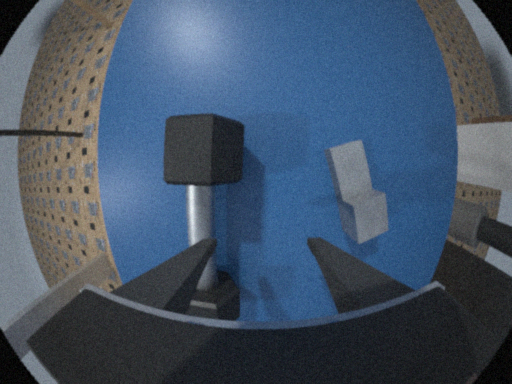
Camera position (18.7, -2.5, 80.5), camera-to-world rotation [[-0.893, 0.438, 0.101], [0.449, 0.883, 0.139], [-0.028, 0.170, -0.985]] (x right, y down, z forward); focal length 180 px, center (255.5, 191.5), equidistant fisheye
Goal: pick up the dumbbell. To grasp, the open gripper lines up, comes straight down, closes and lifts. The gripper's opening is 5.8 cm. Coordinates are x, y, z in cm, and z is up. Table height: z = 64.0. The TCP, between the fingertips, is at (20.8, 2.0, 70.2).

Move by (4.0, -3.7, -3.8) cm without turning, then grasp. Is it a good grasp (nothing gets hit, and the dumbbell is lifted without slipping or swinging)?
No

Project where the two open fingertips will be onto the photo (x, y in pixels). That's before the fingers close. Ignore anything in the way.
(170, 203) and (233, 203)

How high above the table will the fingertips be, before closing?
2.3 cm

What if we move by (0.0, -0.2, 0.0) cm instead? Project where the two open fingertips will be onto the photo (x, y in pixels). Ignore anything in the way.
(215, 239) and (306, 238)

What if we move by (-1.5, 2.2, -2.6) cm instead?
(254, 242) and (324, 239)

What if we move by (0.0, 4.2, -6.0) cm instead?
(251, 249) and (307, 248)

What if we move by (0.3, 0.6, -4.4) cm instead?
(228, 227) and (294, 226)
